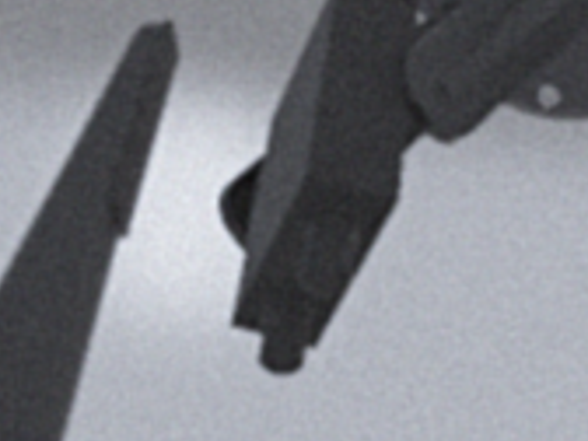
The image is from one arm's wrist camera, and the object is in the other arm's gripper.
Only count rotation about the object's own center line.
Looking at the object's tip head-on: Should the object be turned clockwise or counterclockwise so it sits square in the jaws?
clockwise
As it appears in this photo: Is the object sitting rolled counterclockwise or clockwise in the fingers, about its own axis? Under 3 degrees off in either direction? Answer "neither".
counterclockwise
